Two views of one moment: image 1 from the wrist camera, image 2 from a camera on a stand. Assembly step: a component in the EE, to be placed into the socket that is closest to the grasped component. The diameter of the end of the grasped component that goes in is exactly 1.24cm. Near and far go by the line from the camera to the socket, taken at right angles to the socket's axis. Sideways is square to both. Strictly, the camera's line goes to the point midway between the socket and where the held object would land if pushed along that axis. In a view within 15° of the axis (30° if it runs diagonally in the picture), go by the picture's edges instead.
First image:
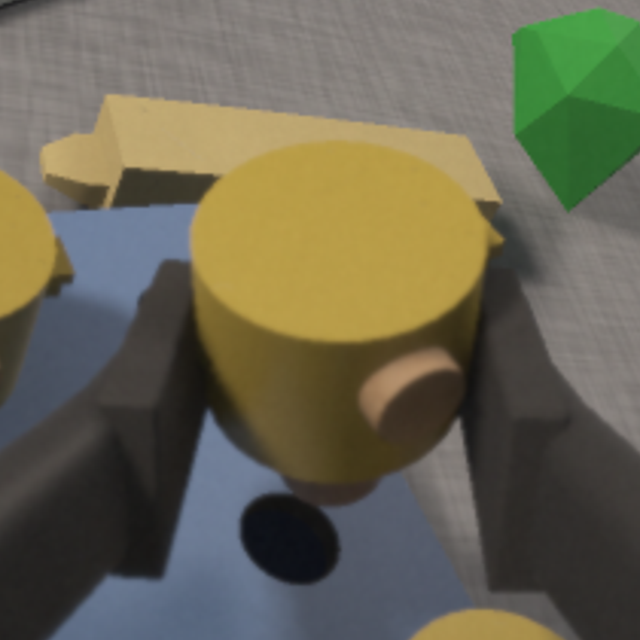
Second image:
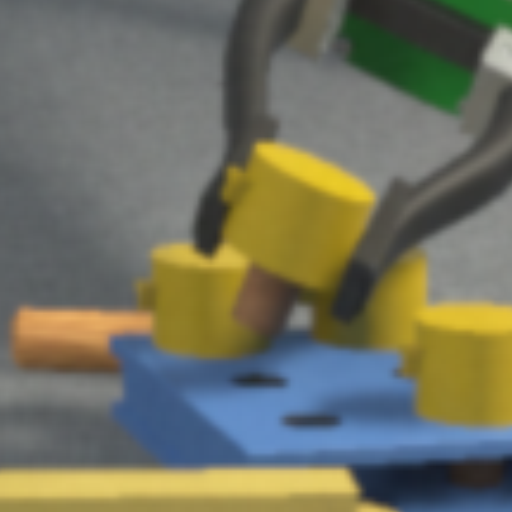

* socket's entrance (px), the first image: (290, 537)
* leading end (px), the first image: (331, 465)
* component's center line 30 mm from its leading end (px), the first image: (337, 278)
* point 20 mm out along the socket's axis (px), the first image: (356, 444)
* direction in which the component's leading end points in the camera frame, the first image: [0.08, 0.72, 0.69]
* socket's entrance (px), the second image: (259, 381)
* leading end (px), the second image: (256, 325)
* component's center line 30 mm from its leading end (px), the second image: (305, 198)
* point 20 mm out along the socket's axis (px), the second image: (258, 290)
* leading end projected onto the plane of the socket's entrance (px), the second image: (257, 383)
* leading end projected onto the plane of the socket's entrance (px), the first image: (291, 522)
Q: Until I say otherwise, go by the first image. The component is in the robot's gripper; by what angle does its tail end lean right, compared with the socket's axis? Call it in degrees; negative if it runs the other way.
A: -19
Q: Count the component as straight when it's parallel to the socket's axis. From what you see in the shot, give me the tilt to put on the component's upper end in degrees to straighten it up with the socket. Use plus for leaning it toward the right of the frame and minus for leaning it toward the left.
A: 19°
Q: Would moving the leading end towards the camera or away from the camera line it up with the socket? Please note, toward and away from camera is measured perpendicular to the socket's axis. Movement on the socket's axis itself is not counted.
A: towards
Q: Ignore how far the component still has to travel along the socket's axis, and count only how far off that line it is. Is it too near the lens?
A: No
